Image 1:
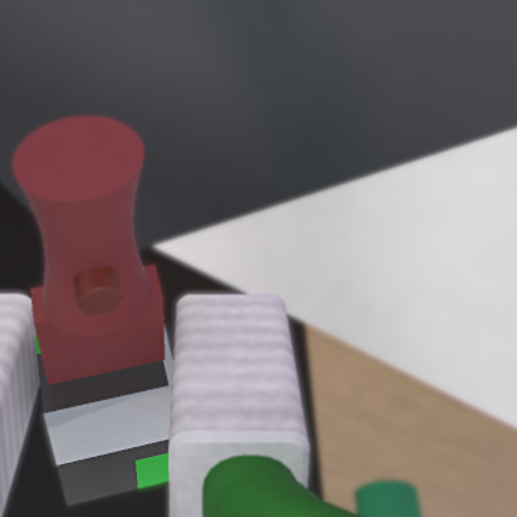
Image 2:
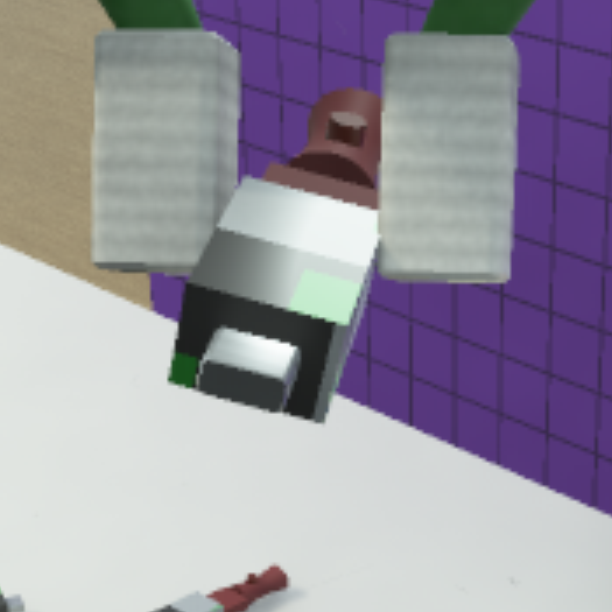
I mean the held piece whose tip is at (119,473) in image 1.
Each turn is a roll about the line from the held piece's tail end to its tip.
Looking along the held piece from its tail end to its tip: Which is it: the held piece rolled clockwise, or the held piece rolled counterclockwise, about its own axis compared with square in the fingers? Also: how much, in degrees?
Counterclockwise, 14 deg
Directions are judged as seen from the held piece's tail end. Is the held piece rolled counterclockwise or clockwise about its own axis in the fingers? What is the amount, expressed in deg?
Counterclockwise, 14 deg
